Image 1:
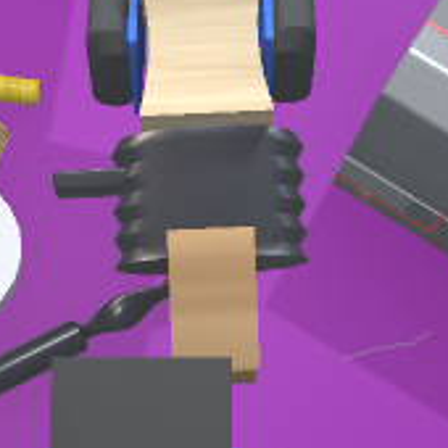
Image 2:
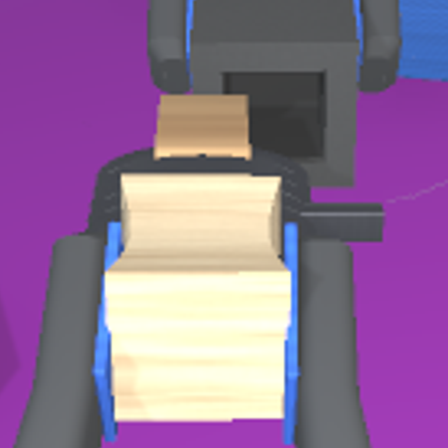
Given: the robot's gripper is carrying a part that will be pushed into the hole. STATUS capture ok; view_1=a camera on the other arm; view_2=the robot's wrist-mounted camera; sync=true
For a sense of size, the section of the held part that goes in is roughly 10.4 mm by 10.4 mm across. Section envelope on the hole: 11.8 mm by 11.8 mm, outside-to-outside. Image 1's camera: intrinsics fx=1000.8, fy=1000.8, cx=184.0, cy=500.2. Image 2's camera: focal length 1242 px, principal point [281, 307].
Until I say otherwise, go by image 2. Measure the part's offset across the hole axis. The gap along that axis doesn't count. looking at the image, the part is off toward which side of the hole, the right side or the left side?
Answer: the left side
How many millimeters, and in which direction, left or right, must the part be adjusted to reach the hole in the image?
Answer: 8.6 mm, right
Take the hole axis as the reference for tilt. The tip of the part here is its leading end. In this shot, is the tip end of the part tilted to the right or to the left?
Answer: It's tilted to the left.
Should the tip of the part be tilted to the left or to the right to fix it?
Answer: The tip should be tilted to the right.
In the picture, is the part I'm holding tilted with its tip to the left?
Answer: Yes
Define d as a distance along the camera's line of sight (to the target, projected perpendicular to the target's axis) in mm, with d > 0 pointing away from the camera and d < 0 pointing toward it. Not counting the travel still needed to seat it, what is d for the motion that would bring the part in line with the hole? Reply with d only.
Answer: -2.0
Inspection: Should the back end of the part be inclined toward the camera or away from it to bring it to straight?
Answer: The back end should be inclined 8° away from the camera.
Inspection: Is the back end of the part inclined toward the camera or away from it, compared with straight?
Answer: The back end is inclined 8° toward the camera.
